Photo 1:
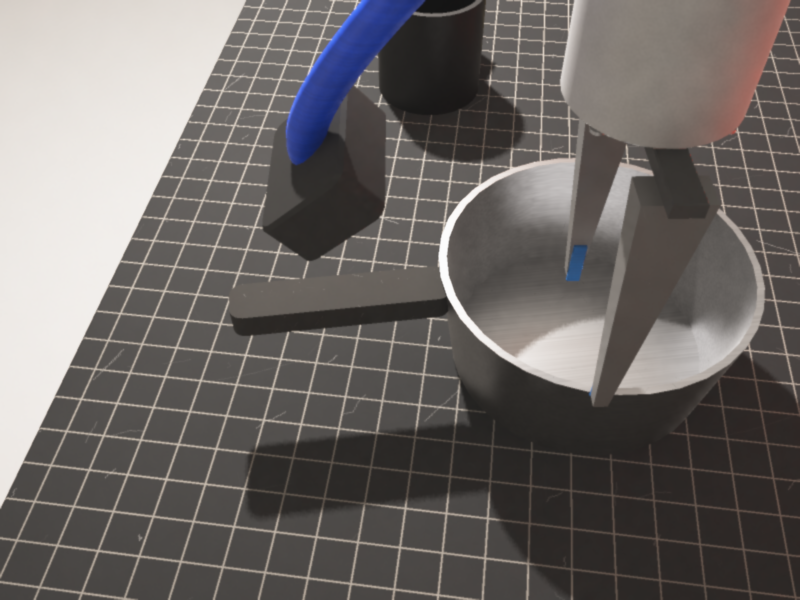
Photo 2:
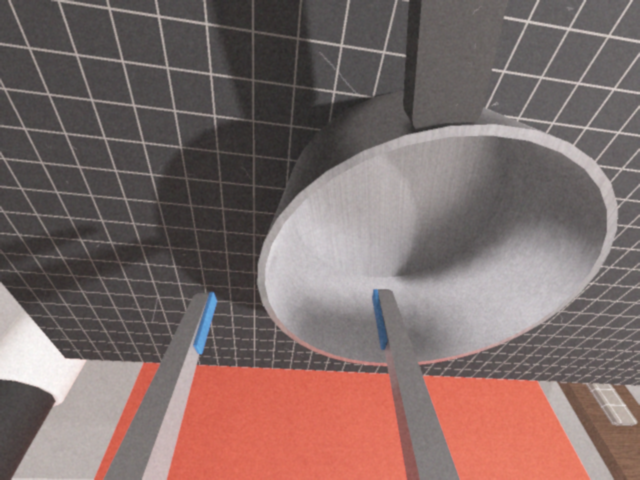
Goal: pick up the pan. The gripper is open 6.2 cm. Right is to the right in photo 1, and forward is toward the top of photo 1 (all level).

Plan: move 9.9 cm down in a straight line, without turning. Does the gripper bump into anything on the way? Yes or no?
Yes
